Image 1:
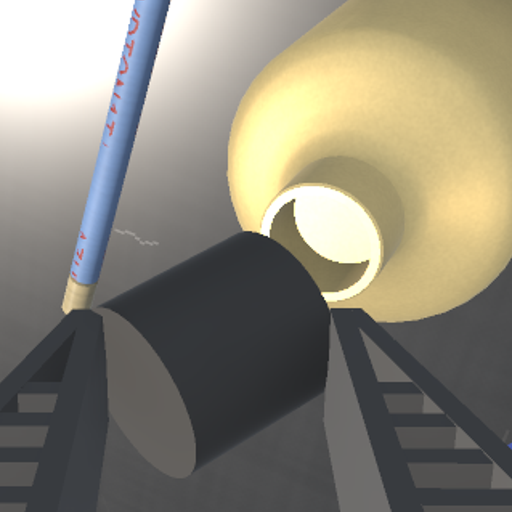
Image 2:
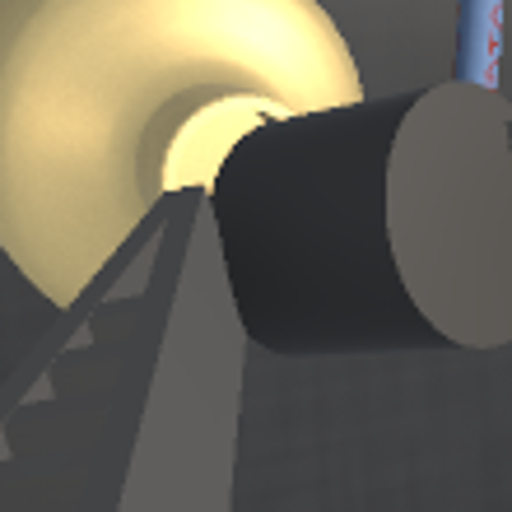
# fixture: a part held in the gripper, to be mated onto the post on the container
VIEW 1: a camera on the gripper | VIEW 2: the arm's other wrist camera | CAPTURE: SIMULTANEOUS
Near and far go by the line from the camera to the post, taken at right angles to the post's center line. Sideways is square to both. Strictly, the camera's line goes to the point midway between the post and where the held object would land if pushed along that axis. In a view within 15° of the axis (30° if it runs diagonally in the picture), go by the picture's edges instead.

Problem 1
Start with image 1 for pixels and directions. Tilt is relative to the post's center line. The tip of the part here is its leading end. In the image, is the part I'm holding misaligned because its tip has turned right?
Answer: Yes

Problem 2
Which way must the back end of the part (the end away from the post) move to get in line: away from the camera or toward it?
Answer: Toward it

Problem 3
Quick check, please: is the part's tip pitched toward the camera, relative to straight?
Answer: Yes

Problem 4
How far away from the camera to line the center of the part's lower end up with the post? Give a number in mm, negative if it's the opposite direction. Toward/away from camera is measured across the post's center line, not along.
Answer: 2.7

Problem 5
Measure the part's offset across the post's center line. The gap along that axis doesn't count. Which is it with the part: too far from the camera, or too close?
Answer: Too close to the camera, 2.7 mm.

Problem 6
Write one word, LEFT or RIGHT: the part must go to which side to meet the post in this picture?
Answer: LEFT

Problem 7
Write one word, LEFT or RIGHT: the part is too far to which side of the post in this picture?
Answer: RIGHT
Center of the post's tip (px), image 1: (319, 245)
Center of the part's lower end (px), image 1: (278, 313)
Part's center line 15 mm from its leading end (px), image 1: (199, 358)
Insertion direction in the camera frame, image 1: [0.45, -0.50, 0.74]
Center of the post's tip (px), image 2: (243, 179)
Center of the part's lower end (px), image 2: (295, 238)
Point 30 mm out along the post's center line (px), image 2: (331, 226)
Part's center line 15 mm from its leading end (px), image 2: (394, 224)
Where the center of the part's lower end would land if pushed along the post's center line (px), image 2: (223, 196)
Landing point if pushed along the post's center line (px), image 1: (337, 241)

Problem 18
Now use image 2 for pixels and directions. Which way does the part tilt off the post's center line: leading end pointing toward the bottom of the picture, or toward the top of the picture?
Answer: Down
